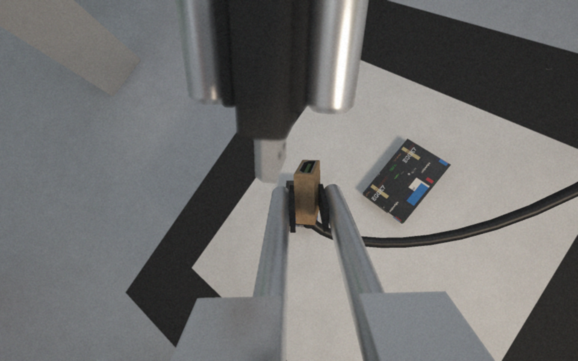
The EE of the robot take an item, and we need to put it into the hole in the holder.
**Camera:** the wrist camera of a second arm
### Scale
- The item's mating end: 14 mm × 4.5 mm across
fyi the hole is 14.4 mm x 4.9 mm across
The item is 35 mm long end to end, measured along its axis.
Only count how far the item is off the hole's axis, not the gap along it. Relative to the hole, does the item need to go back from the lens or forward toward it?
Back from the lens, 52 mm.
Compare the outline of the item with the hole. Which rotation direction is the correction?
Clockwise
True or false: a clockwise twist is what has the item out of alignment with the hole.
False
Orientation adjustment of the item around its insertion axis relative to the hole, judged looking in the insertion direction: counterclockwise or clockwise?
clockwise
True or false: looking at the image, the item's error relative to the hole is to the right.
False
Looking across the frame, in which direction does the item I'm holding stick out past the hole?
To the left.
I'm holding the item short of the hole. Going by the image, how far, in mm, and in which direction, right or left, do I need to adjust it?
10 mm, right
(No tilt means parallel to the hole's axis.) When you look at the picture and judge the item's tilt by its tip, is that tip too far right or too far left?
The tip is too far left.
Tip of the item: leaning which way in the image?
Left
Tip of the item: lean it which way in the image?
Right
